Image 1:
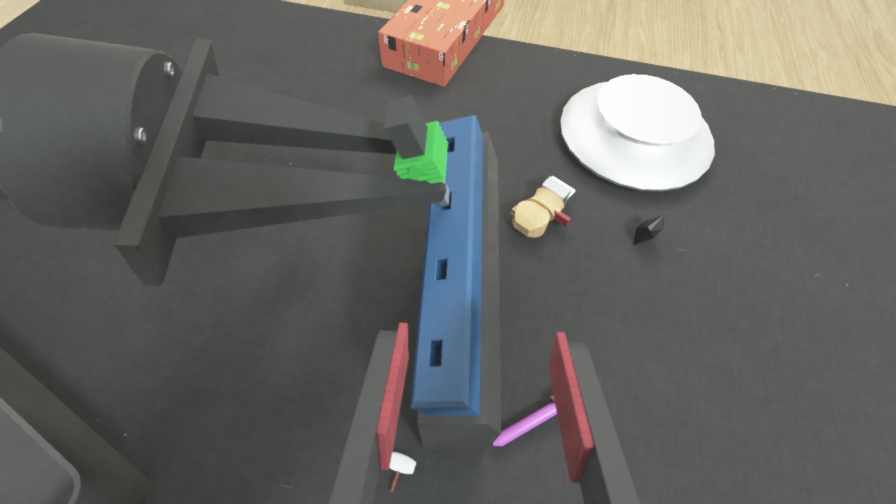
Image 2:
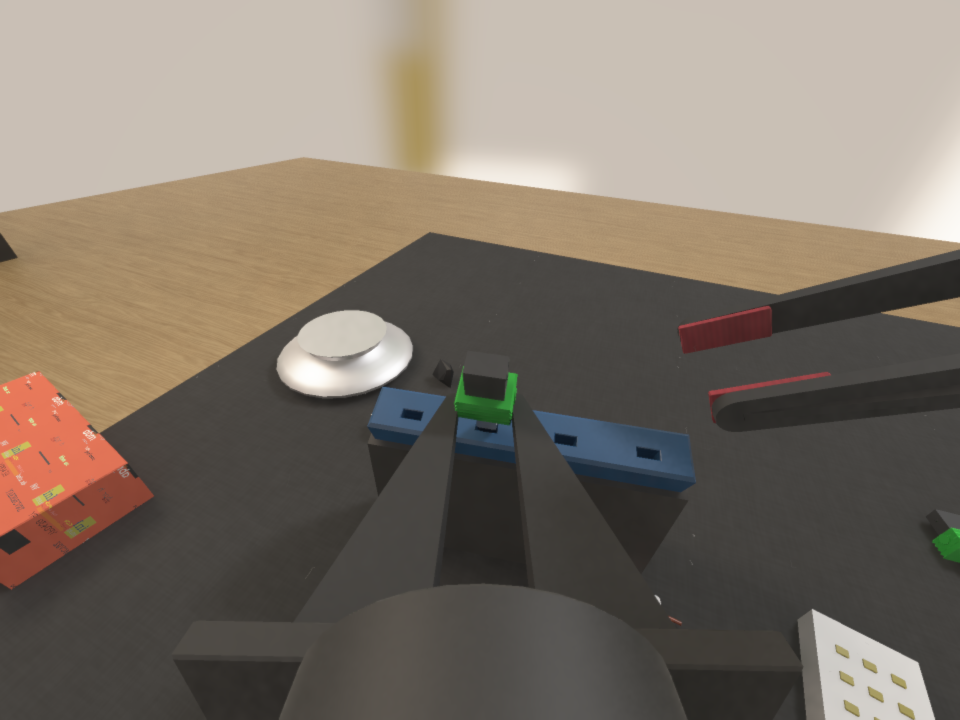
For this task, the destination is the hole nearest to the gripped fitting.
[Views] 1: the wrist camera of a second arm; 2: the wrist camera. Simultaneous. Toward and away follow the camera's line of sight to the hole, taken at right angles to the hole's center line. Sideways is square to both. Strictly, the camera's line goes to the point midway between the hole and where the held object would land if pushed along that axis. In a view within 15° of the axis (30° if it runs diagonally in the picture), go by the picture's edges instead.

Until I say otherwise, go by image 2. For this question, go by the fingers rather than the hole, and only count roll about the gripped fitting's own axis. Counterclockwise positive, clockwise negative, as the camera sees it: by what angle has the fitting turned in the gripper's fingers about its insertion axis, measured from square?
-10°

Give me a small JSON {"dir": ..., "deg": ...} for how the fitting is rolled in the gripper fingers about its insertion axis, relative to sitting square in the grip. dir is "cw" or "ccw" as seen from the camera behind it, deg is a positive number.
{"dir": "cw", "deg": 10}
